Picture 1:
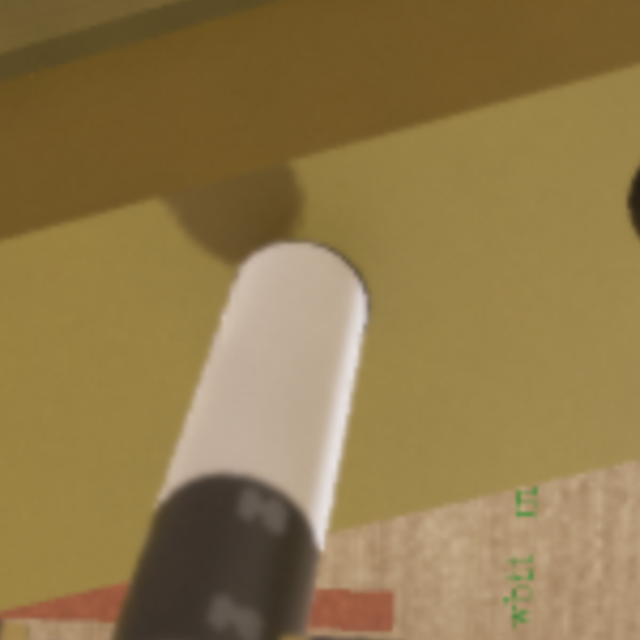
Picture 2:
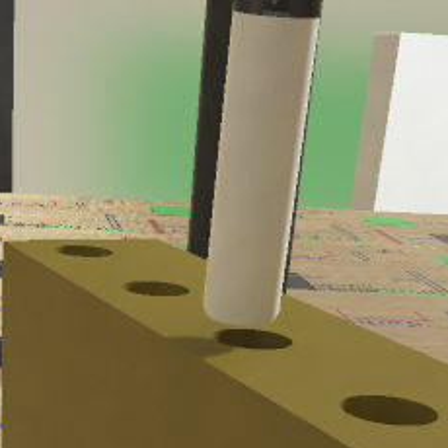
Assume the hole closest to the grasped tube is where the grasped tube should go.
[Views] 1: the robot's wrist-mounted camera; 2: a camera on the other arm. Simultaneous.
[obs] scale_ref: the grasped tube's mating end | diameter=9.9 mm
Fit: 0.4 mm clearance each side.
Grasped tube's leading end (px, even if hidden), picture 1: [299, 299]
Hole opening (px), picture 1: [299, 305]
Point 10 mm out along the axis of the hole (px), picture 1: [296, 365]
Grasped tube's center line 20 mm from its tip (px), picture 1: [265, 426]
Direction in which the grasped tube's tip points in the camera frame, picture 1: [0.18, -0.33, 0.93]
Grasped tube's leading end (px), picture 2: [240, 315]
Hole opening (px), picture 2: [252, 338]
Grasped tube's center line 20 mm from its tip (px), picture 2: [259, 153]
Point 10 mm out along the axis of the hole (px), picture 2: [260, 261]
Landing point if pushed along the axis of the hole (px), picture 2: [237, 338]
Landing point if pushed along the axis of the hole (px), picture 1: [300, 282]
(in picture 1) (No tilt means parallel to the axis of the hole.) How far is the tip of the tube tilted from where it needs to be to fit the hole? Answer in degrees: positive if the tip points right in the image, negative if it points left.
+5°
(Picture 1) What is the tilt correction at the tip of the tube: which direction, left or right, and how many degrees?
Left, 5°
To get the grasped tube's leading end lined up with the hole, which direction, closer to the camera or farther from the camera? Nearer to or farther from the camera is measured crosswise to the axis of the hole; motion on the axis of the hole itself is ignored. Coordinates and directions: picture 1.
Farther
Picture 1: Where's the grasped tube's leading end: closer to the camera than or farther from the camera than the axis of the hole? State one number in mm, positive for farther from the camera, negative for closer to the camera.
-1.9
